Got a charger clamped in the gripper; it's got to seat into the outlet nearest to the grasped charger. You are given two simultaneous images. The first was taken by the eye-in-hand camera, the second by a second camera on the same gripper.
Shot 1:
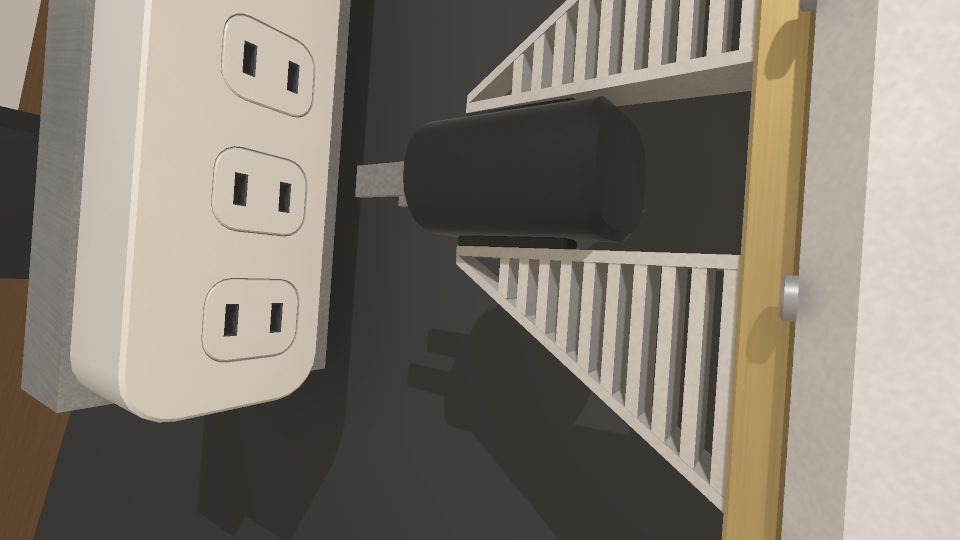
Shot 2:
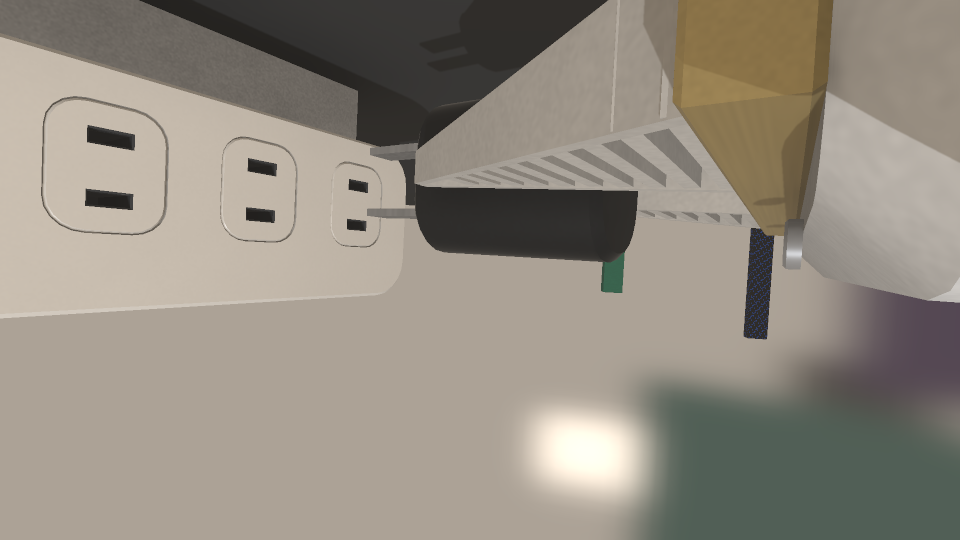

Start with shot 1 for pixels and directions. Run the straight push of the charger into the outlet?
Yes. It's lined up and straight, so push it straight in.
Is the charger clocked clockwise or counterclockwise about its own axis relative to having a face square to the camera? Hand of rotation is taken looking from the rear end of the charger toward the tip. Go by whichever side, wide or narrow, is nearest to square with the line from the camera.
Clockwise
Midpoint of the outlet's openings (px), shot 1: (263, 193)
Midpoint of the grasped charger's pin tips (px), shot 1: (380, 187)
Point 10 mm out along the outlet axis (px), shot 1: (286, 192)
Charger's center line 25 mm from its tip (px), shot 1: (475, 182)
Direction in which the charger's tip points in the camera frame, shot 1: [-0.82, -0.06, 0.56]
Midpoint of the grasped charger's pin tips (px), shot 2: (378, 184)
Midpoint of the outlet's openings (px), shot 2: (261, 191)
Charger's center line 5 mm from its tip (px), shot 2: (395, 183)
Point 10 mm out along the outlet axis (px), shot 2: (284, 190)
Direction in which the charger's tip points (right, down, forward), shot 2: [-0.83, -0.06, 0.55]
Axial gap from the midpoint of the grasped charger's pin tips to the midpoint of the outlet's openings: 43 mm
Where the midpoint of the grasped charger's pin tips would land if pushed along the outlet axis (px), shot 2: (261, 190)
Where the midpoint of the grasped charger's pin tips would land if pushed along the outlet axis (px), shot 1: (264, 193)
